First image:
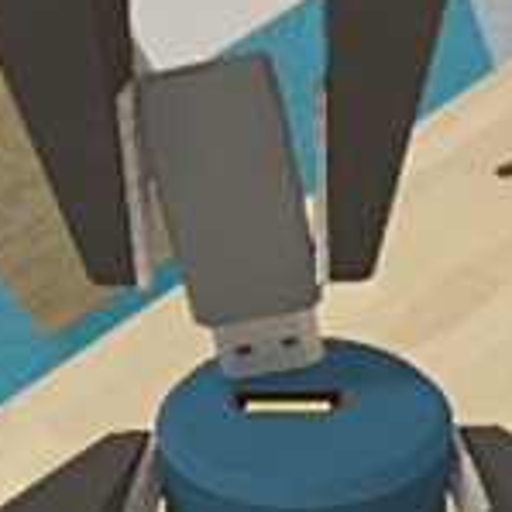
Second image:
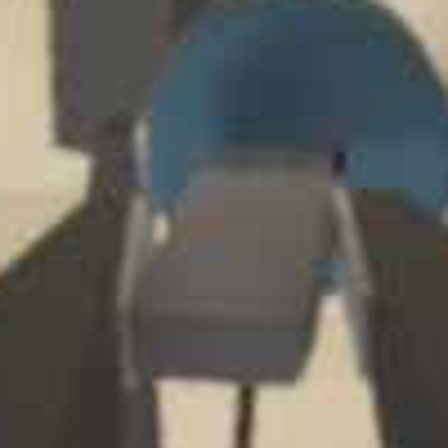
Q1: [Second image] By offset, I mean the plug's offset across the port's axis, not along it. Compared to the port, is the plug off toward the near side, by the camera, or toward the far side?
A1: Toward the near side, 2.5 mm.
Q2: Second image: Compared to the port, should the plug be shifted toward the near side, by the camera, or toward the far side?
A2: Toward the far side, 2.5 mm.
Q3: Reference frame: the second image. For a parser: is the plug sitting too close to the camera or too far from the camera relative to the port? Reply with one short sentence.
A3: It is too close to the camera.
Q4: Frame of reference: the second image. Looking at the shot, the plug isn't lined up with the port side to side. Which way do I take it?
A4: Right
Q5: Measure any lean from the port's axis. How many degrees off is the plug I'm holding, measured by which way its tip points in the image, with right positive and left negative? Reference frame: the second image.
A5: 10°
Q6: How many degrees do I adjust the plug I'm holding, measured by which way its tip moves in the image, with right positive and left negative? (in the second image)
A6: -10°
